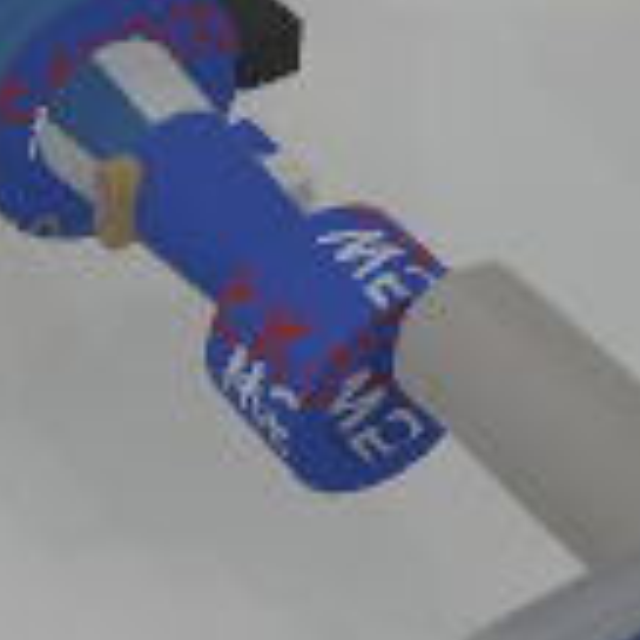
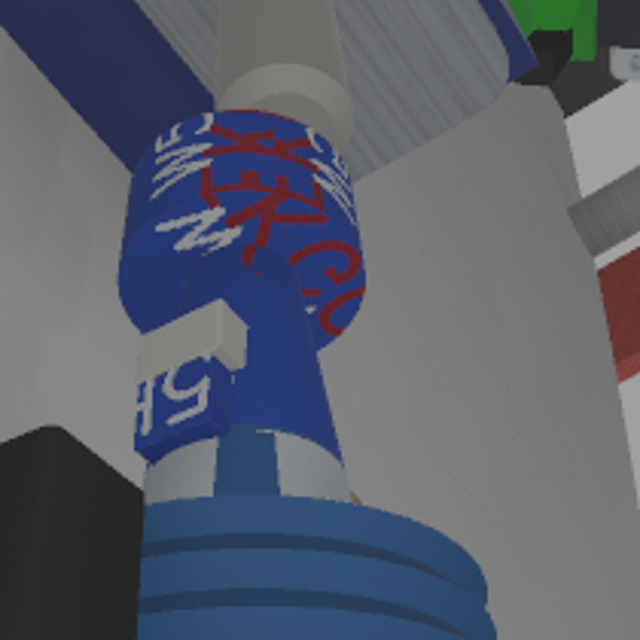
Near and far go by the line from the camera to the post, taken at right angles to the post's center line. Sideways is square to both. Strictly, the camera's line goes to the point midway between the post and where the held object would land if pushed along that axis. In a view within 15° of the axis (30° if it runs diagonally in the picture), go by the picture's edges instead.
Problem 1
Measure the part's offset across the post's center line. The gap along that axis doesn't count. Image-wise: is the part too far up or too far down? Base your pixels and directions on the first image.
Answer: Too far down

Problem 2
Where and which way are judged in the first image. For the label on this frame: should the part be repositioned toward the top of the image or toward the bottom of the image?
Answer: Top
